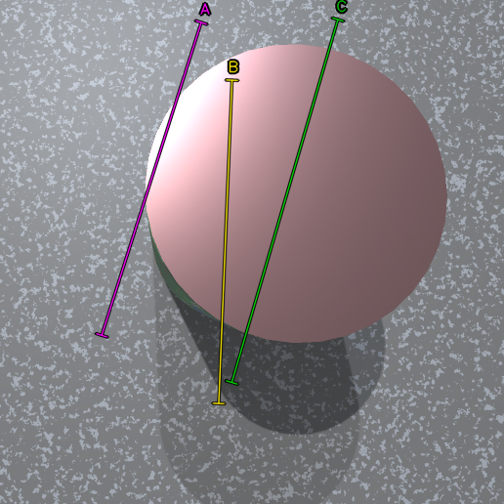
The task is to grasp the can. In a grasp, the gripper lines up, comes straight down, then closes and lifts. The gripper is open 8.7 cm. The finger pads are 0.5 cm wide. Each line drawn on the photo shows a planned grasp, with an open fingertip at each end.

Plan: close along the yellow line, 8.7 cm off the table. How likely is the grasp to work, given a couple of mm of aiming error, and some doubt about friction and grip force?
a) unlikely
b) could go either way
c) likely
c
